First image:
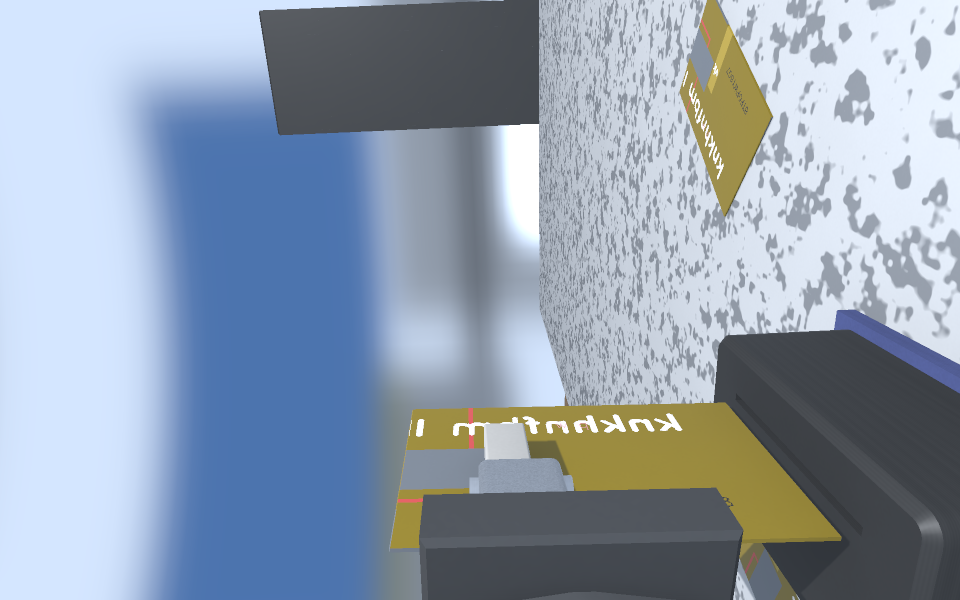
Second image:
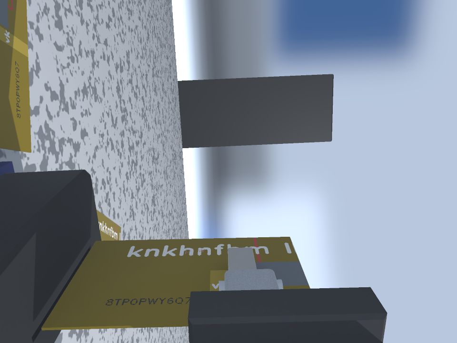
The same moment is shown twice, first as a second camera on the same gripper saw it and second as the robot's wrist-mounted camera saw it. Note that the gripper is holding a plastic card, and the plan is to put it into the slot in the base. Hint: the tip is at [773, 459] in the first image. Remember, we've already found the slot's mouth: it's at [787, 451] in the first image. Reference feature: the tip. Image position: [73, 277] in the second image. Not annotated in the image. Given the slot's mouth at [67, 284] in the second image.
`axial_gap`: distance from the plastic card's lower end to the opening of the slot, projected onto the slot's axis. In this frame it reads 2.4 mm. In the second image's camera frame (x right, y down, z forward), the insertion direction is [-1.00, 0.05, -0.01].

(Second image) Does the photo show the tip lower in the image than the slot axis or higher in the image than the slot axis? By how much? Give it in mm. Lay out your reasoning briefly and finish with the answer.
Tip at [73, 277], slot at [67, 284]
Gap along the axis ≈ 2.4 mm
Pushed straight in, it lands at [66, 277]
Its miss has a component of 7.2 px toward the top of the picture
Scale that way ≈ 2.81 px/mm
Offset = 7.2 / 2.81 = 2.6 mm
So: 2.6 mm higher

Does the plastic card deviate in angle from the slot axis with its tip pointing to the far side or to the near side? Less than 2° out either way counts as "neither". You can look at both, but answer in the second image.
neither
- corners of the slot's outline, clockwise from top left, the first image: [736, 393], [861, 526], [860, 535], [736, 400]
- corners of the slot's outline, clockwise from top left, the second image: [90, 245], [91, 249], [33, 342], [32, 336]
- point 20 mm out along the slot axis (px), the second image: [121, 282]
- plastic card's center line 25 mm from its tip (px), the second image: [140, 275]
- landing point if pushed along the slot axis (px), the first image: [783, 458]

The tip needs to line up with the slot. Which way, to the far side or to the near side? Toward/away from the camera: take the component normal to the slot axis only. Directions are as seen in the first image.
near side

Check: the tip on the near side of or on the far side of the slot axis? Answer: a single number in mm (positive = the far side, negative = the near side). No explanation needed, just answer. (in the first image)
2.2

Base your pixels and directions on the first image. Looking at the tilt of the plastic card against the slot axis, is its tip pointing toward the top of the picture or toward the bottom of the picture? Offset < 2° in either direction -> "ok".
ok
